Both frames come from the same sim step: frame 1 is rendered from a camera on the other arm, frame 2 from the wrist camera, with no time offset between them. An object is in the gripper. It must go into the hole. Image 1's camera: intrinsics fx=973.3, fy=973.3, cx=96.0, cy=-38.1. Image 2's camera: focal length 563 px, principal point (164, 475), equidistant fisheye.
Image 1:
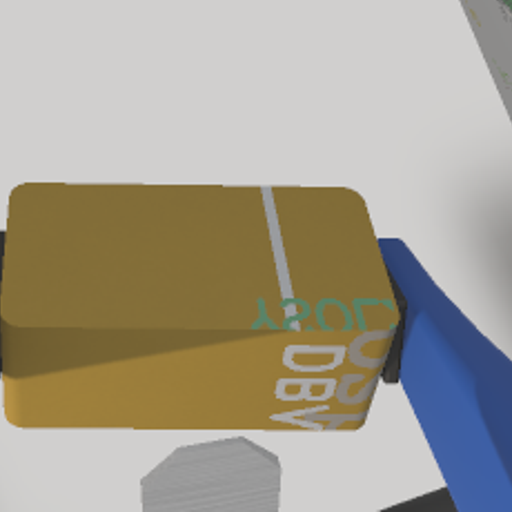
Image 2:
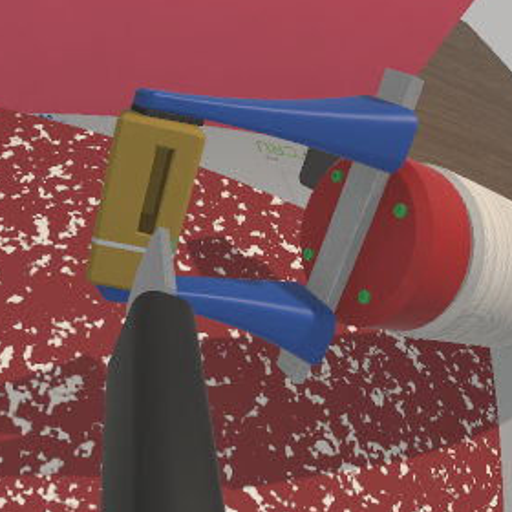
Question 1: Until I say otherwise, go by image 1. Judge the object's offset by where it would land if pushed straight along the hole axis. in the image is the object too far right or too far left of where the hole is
too far right
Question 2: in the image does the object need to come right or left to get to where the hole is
left
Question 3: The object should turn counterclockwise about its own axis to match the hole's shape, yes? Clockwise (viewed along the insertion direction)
yes
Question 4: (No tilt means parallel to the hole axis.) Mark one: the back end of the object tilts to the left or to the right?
right
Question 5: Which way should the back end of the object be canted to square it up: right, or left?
It should be canted left.
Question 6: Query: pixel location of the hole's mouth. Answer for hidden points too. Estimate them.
(141, 371)
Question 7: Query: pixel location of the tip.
(211, 444)
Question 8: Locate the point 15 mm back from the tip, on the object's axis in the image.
(210, 498)
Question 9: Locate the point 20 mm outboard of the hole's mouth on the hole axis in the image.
(134, 446)
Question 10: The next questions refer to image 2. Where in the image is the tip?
(145, 255)
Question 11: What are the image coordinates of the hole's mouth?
(154, 192)
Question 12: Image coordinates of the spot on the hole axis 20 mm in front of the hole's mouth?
(154, 211)
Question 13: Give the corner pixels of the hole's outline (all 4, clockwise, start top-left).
(157, 146), (173, 150), (152, 235), (136, 232)
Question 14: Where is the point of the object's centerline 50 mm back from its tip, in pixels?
(150, 379)
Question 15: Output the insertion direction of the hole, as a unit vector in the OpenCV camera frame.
[-0.02, -0.67, 0.74]
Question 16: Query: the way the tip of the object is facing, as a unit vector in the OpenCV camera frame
[-0.04, -0.74, 0.67]
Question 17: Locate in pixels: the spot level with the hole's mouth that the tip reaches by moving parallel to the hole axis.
(146, 232)
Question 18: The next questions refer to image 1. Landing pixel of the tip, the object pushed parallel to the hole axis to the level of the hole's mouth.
(223, 375)
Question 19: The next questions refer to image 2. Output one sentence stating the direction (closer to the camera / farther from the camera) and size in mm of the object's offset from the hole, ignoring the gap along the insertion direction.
The object is 12 mm farther from the camera.
